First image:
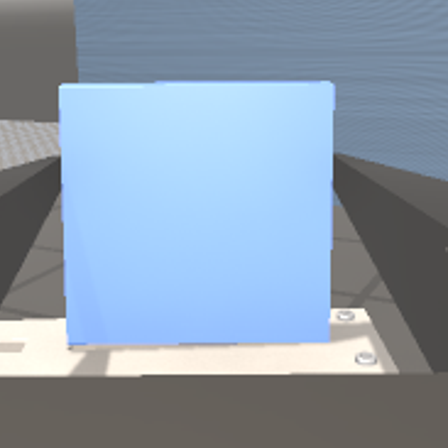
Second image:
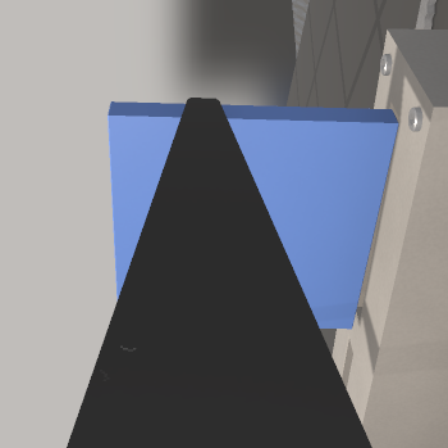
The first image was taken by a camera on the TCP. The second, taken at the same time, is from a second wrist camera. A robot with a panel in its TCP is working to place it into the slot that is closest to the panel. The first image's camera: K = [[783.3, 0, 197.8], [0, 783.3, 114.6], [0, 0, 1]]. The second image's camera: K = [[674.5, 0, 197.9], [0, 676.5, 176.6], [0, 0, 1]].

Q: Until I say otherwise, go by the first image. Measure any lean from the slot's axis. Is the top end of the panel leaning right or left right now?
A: Right
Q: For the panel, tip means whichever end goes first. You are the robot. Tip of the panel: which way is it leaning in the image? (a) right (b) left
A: b
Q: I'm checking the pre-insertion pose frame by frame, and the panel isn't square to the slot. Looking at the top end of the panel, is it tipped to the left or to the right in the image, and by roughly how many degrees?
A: To the right, about 2°
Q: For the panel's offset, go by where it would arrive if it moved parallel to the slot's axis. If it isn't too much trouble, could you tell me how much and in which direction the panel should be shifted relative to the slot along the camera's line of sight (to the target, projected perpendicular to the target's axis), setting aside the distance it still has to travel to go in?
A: 1.8 mm away from the camera
